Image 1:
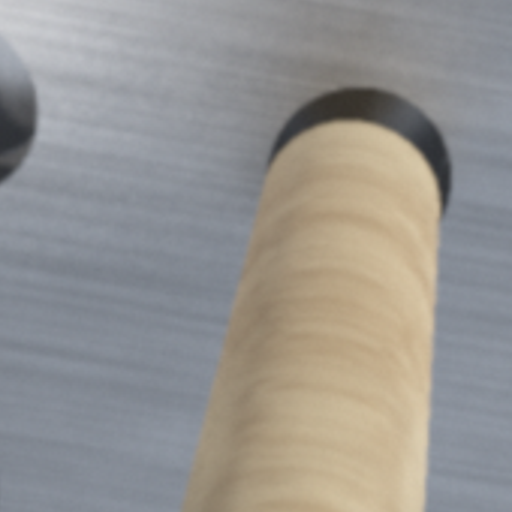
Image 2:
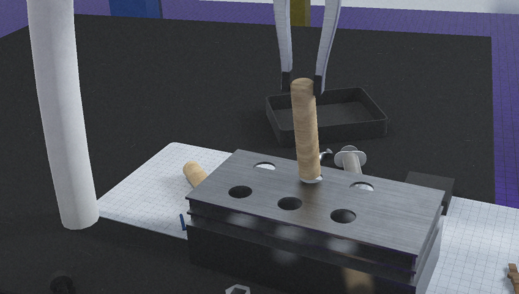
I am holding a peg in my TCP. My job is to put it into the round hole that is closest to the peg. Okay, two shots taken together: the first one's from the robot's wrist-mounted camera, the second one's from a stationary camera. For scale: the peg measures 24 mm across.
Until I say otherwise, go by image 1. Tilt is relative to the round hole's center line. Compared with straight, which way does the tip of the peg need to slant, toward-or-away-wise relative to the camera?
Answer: Away from the camera

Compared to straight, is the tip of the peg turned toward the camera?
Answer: Yes

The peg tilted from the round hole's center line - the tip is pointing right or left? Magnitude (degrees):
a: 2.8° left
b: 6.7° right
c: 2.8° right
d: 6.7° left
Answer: c

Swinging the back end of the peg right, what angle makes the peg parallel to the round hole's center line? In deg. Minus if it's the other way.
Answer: 2.8

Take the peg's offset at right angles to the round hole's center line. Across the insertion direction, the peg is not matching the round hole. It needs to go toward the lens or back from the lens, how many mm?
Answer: Toward the lens, 2.0 mm.

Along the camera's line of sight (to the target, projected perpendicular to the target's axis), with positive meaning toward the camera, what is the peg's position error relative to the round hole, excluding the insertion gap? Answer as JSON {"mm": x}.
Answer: {"mm": -2.0}
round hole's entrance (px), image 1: (359, 179)
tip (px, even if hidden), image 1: (351, 201)
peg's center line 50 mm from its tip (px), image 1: (325, 366)
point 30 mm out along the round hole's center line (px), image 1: (358, 247)
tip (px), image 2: (309, 174)
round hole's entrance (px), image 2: (311, 177)
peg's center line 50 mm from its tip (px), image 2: (306, 135)
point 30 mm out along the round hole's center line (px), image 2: (311, 152)
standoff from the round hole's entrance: 0.0039 m
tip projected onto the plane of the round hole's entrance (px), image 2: (309, 177)
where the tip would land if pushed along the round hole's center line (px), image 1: (351, 193)
